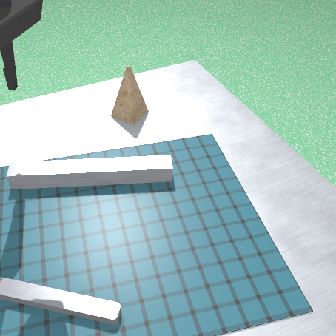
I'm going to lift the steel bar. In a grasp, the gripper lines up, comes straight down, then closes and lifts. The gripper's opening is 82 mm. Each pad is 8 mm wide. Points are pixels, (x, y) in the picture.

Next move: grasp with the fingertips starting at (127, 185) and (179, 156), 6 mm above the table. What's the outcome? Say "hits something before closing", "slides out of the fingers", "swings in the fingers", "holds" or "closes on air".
swings in the fingers
